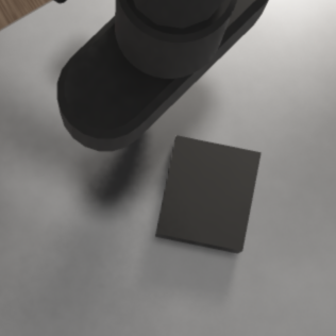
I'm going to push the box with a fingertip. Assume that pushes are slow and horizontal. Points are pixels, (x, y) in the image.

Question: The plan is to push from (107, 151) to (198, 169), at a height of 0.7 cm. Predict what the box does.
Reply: It slides, and turns clockwise by about 25° (seen from above).

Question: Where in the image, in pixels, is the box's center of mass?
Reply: (207, 195)

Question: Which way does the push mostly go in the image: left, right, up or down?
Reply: right
